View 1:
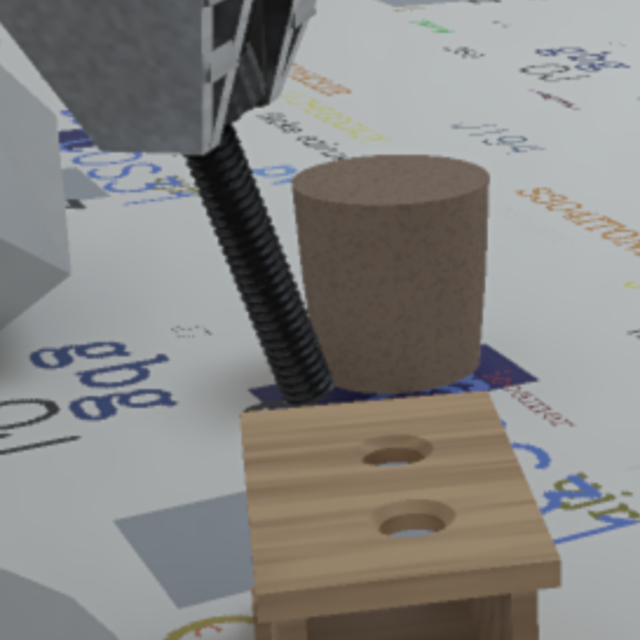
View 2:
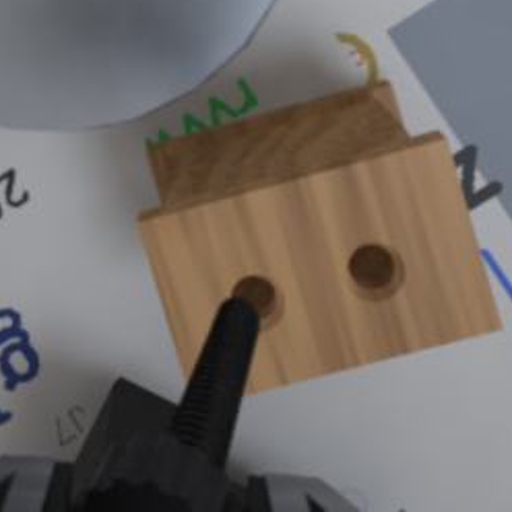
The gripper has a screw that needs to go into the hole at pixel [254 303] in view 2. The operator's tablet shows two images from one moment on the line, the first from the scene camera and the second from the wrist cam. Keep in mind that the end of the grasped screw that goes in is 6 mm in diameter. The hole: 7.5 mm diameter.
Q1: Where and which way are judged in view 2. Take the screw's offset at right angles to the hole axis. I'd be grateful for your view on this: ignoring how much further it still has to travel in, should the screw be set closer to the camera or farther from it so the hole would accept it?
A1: farther

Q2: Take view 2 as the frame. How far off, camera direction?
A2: 10 mm too close to the camera.

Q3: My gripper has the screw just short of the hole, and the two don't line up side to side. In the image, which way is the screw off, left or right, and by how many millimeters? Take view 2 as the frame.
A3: Left, 3 mm

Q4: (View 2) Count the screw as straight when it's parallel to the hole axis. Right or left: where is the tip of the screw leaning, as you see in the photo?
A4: right

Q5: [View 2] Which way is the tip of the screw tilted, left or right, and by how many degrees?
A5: Right, 12 degrees

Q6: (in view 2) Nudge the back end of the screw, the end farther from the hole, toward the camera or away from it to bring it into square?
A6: Away from it

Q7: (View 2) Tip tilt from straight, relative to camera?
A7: 15° away from the camera.
